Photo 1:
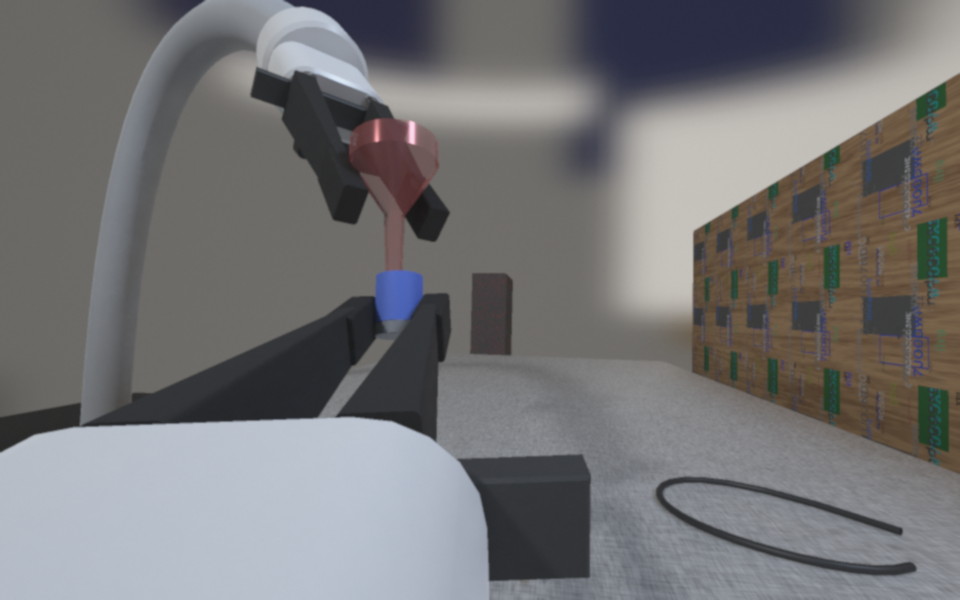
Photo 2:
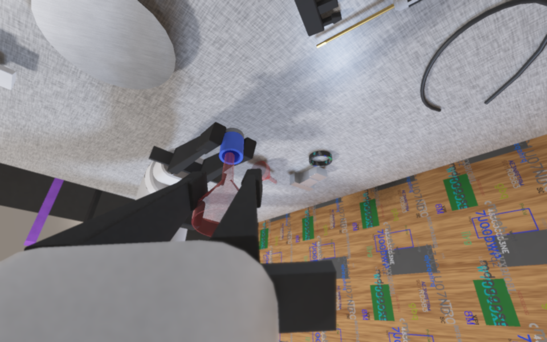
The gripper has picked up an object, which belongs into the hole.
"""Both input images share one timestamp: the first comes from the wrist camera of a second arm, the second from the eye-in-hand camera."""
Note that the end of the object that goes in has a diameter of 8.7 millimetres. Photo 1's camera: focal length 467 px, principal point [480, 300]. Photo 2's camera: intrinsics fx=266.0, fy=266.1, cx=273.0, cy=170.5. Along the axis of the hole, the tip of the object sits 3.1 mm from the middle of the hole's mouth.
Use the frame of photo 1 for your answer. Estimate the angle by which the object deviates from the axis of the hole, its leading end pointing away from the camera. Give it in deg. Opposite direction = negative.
0
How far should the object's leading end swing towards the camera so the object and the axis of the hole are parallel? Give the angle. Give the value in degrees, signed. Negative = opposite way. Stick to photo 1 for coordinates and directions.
0
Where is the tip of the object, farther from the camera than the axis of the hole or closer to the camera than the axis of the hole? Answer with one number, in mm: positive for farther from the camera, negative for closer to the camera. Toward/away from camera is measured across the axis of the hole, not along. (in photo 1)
4.2
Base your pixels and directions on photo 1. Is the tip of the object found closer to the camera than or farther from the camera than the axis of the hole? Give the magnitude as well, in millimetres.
Farther, 4.2 mm
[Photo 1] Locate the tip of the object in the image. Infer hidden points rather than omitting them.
[394, 272]
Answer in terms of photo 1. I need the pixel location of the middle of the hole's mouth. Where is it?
[399, 277]
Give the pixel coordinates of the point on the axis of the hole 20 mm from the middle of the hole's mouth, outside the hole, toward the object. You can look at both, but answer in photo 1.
[399, 230]
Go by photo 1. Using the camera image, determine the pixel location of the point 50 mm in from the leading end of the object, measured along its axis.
[394, 162]
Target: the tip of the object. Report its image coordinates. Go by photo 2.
[229, 155]
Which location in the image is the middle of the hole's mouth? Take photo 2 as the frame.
[231, 156]
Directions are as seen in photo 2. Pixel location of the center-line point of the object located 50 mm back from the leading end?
[224, 212]
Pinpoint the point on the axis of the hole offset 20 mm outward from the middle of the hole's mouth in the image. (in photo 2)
[229, 176]
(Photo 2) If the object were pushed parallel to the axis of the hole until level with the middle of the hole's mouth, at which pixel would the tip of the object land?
[230, 152]
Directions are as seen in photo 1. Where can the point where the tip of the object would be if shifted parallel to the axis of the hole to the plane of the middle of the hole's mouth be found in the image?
[394, 280]
